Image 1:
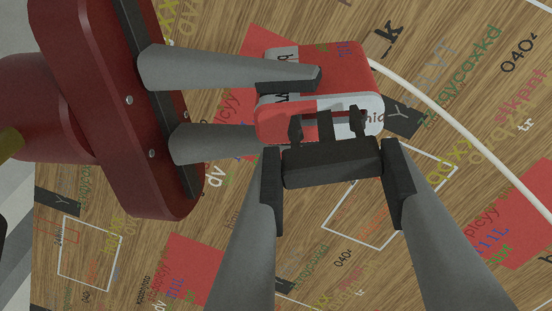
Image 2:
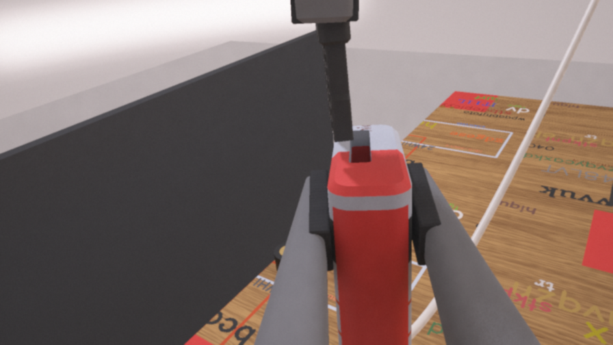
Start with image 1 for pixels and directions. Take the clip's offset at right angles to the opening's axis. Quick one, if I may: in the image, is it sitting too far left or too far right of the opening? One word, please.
left
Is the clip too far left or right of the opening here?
left
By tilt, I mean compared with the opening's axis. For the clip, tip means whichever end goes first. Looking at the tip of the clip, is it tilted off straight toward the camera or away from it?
Away
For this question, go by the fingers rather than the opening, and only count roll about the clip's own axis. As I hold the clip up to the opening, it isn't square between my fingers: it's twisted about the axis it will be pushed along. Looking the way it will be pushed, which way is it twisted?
Counterclockwise
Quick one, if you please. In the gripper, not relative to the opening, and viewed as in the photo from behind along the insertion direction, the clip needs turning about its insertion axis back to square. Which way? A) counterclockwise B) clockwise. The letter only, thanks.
B
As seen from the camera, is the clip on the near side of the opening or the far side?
near
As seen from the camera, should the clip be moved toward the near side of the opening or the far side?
far
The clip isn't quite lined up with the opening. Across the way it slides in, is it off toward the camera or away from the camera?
toward
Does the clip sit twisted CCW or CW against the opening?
It sits twisted 6.3° CCW.
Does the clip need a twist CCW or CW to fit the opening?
It needs a 6.3° twist CW.
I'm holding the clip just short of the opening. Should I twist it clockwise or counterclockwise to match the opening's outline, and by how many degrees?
Clockwise, 6.3 degrees.
